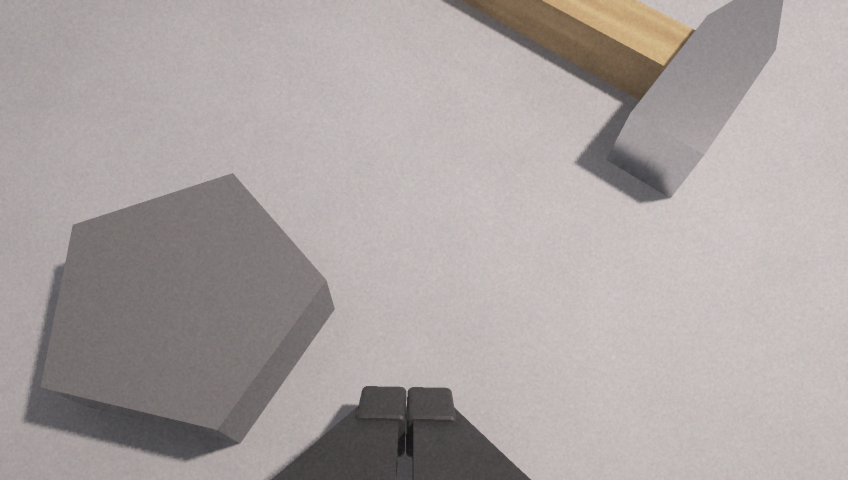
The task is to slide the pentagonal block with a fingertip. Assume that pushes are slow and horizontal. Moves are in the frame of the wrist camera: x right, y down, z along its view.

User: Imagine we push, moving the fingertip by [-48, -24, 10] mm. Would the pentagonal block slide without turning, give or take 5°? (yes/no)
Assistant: no

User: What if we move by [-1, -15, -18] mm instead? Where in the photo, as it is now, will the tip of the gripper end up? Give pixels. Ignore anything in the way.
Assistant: [397, 352]

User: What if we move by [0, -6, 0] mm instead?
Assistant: [406, 378]
